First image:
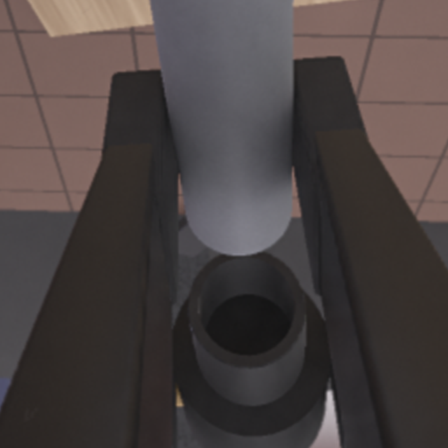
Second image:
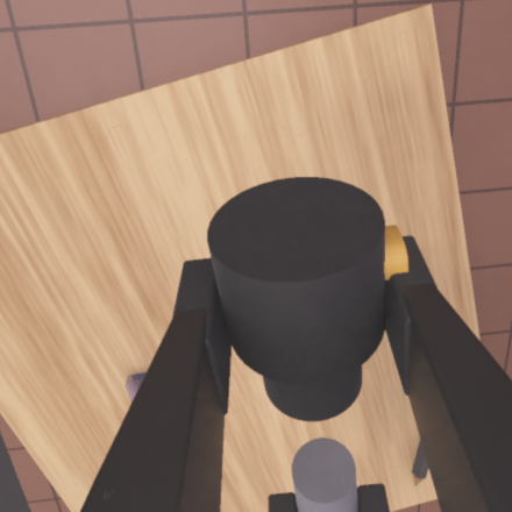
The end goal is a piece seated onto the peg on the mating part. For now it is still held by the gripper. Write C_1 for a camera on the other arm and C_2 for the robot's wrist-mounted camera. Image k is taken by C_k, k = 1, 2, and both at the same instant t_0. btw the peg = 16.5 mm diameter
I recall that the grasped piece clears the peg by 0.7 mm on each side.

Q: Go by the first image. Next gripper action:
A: It's lined up and straight, so push it straight on.
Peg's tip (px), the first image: (238, 203)
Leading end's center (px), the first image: (246, 304)
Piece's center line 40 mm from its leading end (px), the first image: (253, 384)
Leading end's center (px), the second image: (312, 376)
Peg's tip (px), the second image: (323, 468)
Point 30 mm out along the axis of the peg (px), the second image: (314, 392)
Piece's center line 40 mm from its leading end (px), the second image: (295, 231)
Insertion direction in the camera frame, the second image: [0.11, 0.87, 0.48]
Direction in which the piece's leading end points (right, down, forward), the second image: [0.11, 0.87, 0.47]
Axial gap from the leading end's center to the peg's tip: 35 mm
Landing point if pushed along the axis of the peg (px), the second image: (323, 468)
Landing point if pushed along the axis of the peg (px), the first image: (237, 203)
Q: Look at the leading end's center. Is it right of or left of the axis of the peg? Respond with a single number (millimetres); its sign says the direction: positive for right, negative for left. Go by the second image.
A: 0
